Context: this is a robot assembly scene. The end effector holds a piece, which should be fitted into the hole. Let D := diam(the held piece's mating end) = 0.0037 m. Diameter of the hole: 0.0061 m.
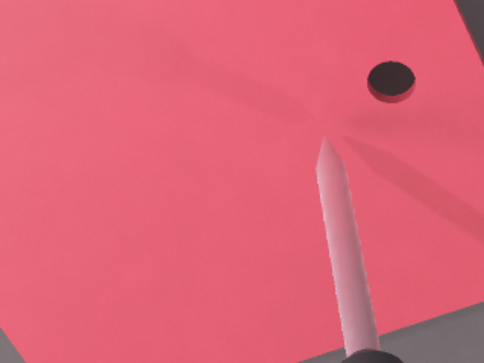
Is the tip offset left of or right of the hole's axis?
Left
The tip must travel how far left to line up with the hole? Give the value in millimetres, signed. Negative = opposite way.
-7.7
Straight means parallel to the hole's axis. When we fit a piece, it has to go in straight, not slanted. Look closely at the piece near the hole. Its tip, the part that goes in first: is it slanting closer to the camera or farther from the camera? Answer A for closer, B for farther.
A
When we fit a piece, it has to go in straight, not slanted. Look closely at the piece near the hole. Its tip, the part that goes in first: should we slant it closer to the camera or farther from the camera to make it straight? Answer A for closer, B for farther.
B
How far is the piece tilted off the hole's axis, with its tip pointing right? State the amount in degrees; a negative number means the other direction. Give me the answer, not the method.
-11
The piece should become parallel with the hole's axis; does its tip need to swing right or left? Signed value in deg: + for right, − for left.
+11
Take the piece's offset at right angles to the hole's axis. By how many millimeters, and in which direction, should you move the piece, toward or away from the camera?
7.1 mm toward the camera
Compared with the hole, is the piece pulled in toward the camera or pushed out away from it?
Pushed out
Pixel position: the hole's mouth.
(391, 82)
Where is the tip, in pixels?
(325, 138)
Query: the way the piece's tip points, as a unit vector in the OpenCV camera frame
[-0.17, -0.59, 0.79]
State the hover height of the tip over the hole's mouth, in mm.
2.8
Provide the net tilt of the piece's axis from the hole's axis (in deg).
13
